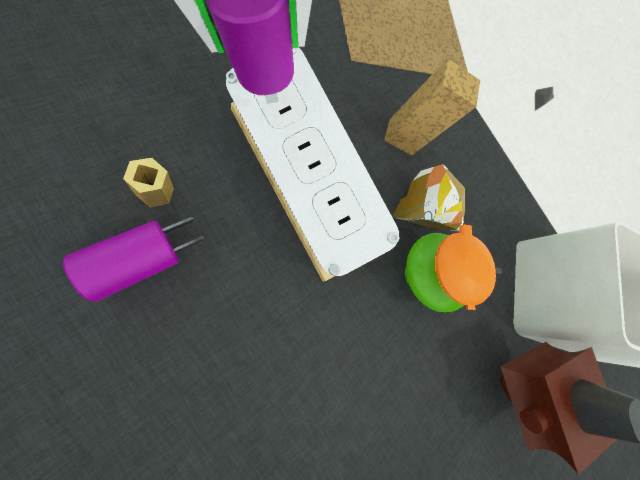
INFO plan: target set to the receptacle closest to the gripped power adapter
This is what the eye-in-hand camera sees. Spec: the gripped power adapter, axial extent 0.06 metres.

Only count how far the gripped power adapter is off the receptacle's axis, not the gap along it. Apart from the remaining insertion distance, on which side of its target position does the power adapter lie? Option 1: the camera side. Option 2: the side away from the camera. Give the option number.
1
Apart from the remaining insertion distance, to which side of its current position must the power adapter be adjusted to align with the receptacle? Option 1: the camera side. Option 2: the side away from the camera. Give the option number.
2
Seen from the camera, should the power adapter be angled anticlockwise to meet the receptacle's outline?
Yes
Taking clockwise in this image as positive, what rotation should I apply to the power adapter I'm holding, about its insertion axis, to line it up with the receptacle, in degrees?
-17°
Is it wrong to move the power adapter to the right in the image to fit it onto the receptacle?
No
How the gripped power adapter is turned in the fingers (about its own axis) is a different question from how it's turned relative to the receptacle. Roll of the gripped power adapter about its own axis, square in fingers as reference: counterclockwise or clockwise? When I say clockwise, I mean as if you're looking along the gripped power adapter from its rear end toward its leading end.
counterclockwise
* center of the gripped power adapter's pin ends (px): (270, 90)
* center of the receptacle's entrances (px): (280, 100)
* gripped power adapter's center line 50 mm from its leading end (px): (250, 9)
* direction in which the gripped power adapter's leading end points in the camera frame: [-0.04, 0.05, 1.00]
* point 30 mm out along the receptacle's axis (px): (273, 66)
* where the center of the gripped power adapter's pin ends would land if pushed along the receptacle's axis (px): (273, 103)
